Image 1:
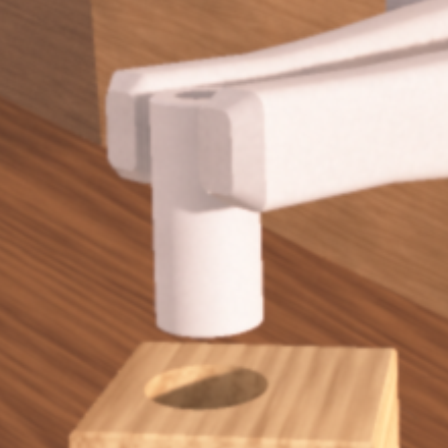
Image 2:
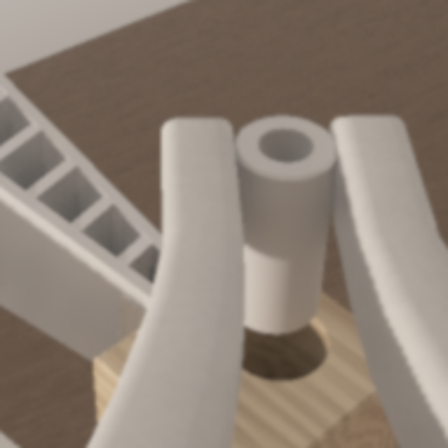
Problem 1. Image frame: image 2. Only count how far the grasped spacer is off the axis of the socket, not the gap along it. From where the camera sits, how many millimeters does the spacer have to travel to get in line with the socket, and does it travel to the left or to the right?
0.9 mm, to the right
